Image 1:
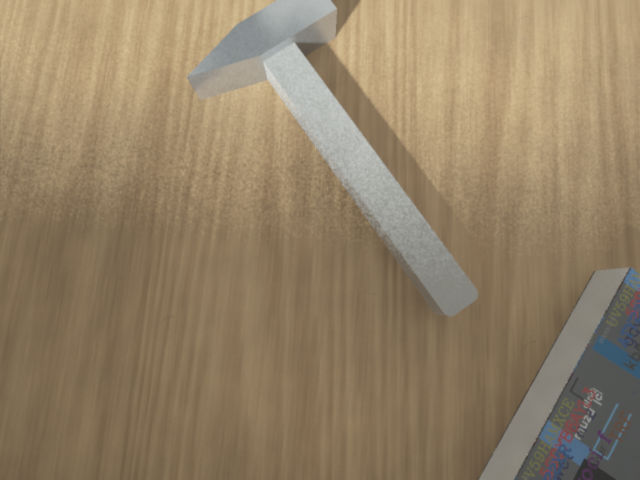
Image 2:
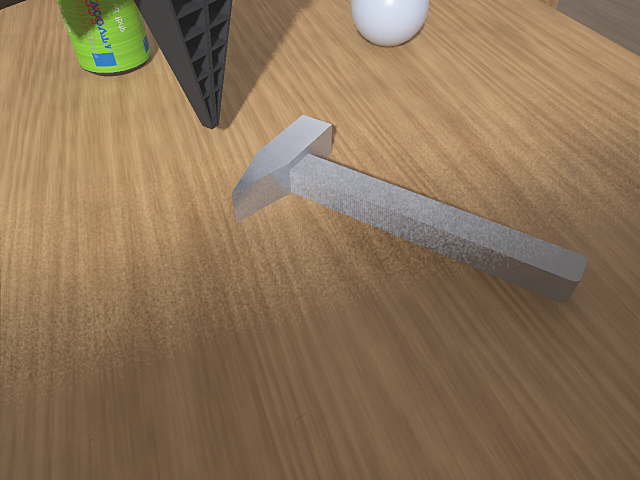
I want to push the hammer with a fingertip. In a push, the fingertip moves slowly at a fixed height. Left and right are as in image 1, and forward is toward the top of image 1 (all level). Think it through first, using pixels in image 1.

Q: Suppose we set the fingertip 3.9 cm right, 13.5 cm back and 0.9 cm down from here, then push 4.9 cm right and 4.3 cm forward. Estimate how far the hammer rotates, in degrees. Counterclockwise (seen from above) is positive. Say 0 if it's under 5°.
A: Center of mass: [283, 55]
Path: [286, 216] to [386, 132]
Looking along the push, its line passes 6.4 cm right of the center of mass.
Pushing on the right turns it counterclockwise.
Answer: 29
